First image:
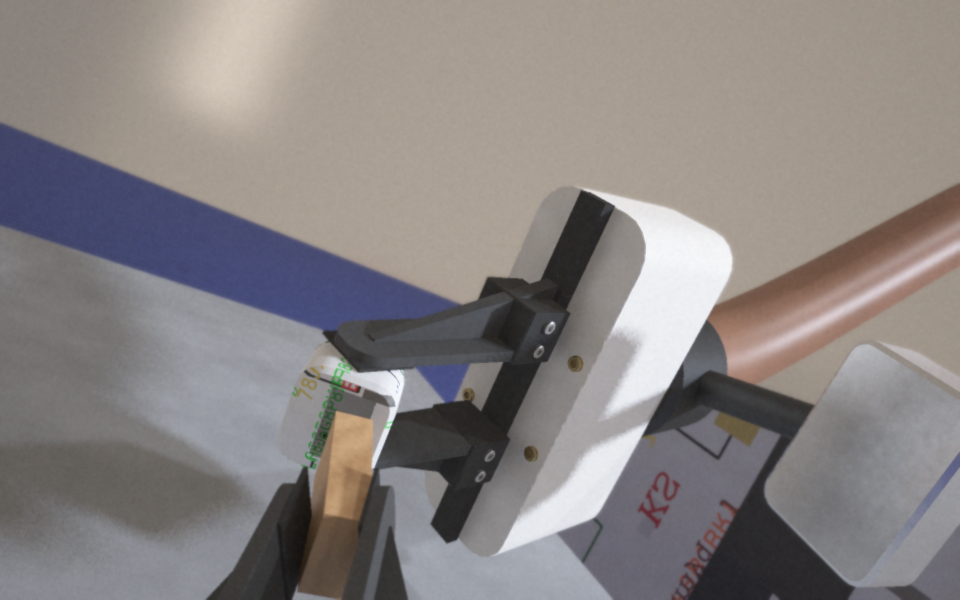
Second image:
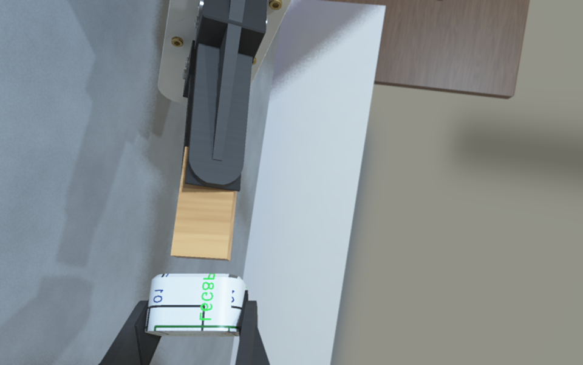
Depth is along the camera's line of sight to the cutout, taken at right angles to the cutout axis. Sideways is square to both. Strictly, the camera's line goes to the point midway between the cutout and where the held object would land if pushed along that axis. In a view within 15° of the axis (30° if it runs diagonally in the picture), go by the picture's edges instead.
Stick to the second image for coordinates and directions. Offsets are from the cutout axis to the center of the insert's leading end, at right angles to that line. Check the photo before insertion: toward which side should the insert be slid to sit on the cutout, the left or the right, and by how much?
The right, 0.7 mm

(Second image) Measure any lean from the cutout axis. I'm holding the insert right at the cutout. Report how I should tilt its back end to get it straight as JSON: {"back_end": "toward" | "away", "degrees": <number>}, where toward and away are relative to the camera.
{"back_end": "away", "degrees": 9.1}

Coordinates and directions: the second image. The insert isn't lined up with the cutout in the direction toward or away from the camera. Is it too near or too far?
Too near
